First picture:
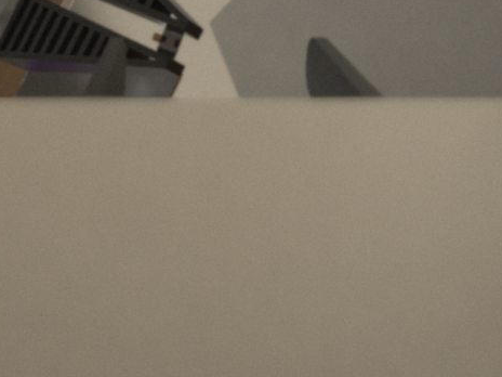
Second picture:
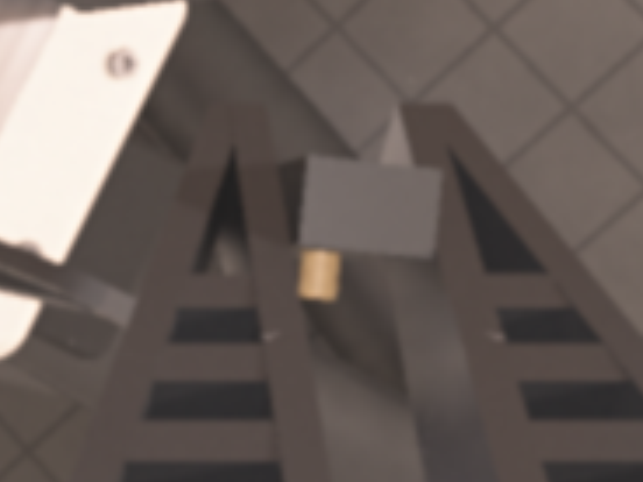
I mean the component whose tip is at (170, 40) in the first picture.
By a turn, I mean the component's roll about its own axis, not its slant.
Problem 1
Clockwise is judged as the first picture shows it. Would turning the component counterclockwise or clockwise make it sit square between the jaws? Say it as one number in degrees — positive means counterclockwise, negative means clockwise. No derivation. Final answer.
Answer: -6
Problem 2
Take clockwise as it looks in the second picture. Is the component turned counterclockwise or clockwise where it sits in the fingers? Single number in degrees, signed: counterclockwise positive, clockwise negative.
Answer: -6
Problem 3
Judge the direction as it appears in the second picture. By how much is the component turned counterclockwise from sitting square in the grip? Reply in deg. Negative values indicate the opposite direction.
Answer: -6
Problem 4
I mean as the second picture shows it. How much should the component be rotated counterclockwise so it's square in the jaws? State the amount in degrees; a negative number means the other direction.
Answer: 6
